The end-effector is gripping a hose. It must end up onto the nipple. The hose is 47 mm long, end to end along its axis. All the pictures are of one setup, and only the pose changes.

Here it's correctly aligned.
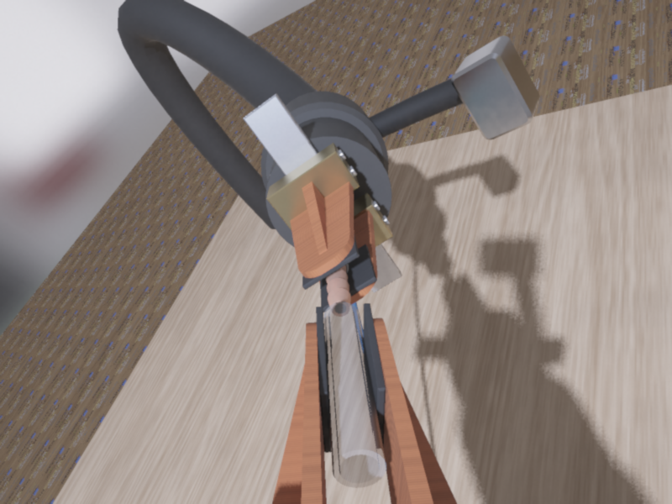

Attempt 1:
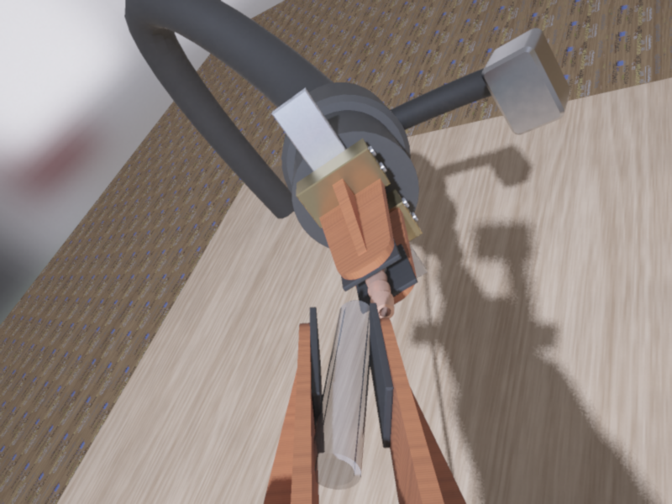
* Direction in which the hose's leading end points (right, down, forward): [0.12, -0.46, 0.88]

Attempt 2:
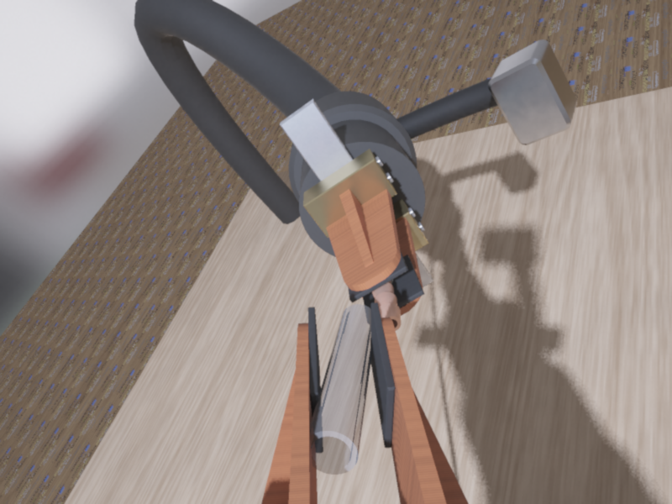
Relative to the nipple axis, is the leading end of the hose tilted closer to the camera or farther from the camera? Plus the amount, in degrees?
Farther, 8.4°
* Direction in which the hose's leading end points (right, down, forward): [0.15, -0.34, 0.93]

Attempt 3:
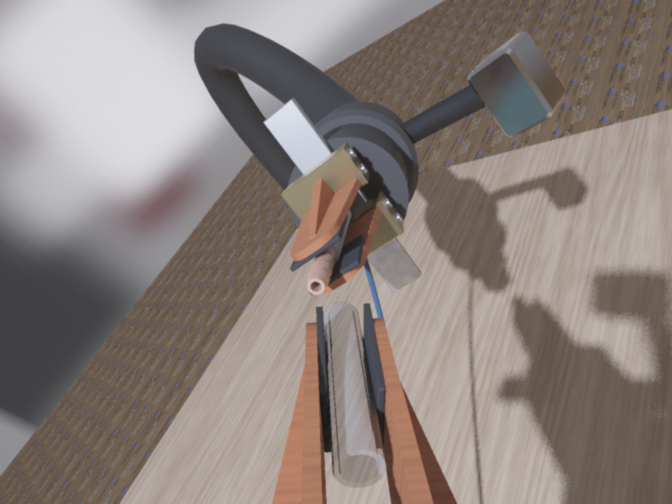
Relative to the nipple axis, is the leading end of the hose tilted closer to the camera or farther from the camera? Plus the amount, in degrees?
Closer, 0.5°
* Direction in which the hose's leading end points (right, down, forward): [-0.05, -0.43, 0.90]

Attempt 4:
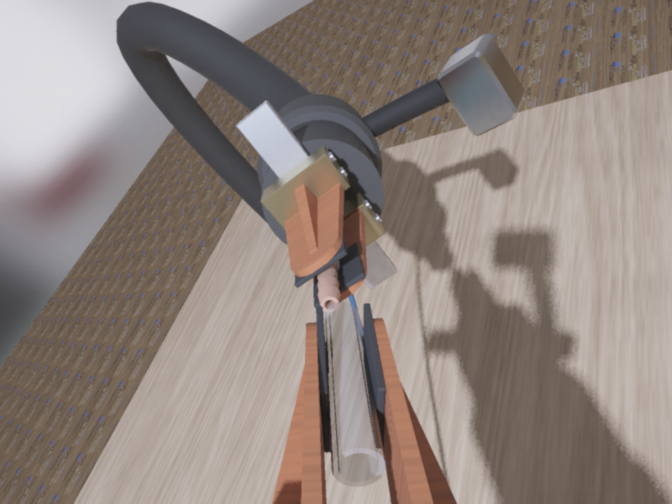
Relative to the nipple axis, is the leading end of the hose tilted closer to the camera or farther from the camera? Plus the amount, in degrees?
Farther, 0.6°
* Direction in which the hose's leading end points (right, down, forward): [-0.04, -0.42, 0.91]

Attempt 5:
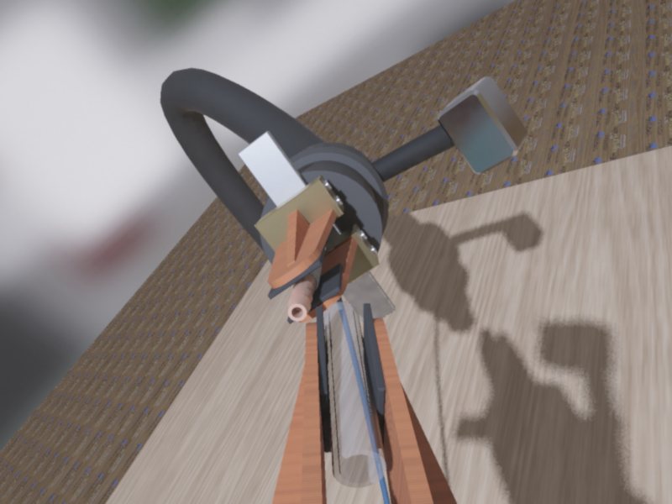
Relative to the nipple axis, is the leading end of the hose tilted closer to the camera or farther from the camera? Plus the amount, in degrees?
Closer, 8.1°
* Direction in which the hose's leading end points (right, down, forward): [-0.05, -0.43, 0.90]
